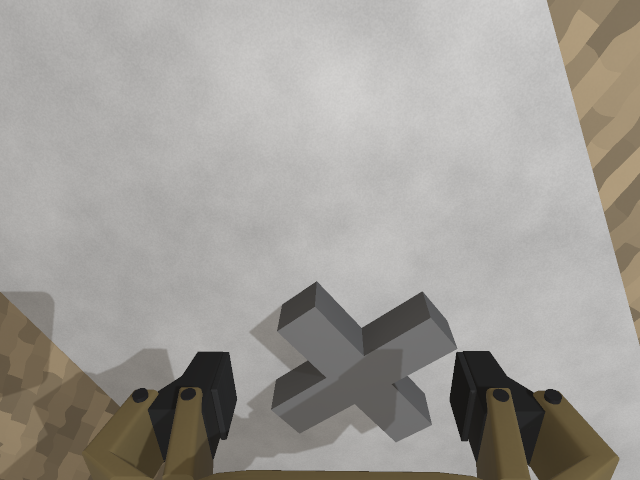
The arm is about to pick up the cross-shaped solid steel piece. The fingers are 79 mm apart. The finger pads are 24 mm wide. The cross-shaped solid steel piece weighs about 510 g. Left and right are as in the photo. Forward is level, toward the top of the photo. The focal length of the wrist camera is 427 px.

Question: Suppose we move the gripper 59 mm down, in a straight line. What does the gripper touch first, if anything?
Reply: The cross-shaped solid steel piece
